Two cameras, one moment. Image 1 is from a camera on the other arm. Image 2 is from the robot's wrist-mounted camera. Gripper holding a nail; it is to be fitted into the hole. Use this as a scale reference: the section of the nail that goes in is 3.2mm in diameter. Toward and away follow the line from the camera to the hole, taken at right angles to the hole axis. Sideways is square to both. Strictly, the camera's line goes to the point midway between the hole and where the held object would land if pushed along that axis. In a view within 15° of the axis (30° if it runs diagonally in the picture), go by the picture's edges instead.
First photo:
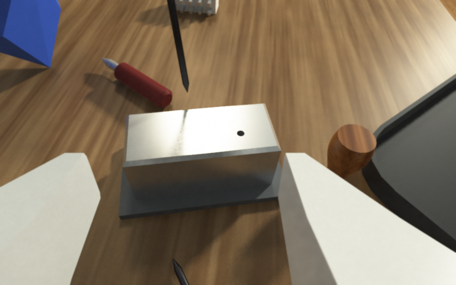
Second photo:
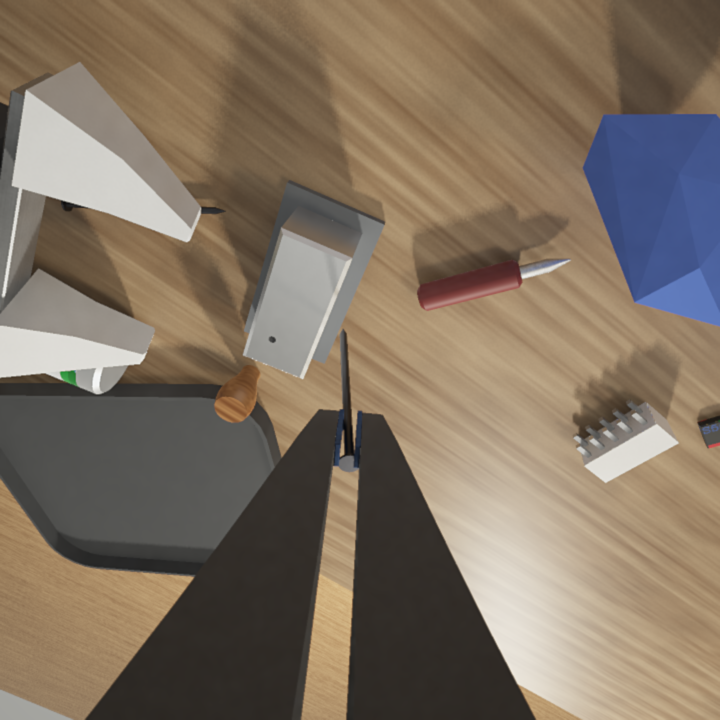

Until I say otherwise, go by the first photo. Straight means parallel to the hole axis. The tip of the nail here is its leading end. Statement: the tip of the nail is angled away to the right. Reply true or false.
true
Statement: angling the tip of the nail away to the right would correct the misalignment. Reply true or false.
false
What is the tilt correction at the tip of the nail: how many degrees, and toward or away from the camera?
10° away from the camera
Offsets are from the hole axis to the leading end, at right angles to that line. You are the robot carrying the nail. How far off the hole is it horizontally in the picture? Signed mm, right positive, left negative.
-24.8 mm
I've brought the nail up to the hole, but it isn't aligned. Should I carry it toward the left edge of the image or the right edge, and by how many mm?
The right edge, 24.8 mm
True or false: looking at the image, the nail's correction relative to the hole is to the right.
True
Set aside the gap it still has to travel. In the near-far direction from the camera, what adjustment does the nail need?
Move it nearer the camera.
